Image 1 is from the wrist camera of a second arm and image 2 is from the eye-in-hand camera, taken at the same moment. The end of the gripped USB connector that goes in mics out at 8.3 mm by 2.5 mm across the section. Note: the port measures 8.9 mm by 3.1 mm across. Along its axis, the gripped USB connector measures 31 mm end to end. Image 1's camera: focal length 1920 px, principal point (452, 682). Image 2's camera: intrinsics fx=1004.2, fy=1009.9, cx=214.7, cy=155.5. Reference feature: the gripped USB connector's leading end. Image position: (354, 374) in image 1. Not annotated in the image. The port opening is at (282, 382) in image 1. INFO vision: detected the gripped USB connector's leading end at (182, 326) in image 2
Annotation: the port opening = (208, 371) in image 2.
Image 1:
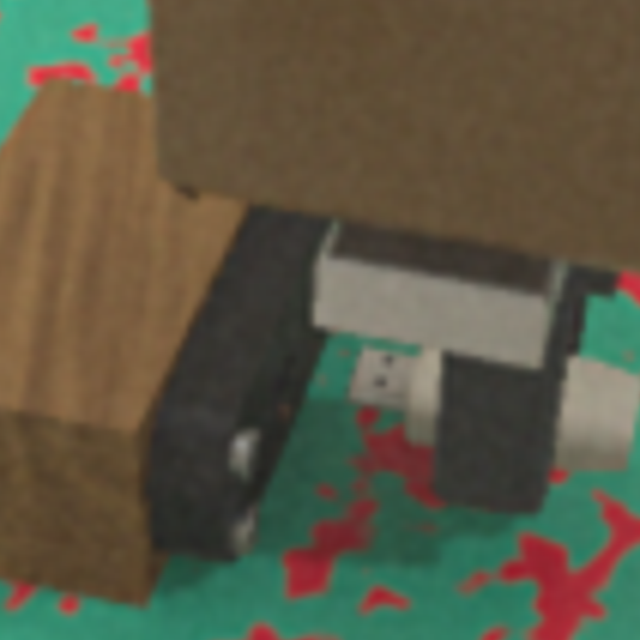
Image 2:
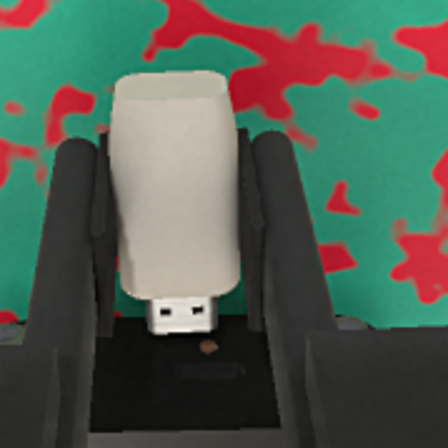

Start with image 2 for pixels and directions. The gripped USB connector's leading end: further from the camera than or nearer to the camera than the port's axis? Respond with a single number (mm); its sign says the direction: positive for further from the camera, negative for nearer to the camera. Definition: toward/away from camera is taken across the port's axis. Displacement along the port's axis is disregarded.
-1
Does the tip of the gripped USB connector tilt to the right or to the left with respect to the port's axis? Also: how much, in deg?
right, 1°
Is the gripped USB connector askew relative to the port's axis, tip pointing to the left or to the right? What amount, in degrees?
right, 1°
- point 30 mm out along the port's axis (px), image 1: (550, 434)
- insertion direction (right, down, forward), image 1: [-0.98, -0.20, 0.08]
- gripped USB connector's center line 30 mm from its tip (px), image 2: (171, 96)
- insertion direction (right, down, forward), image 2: [0.01, 0.87, 0.49]
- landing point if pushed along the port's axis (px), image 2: (184, 375)
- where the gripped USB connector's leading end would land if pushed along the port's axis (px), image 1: (288, 362)
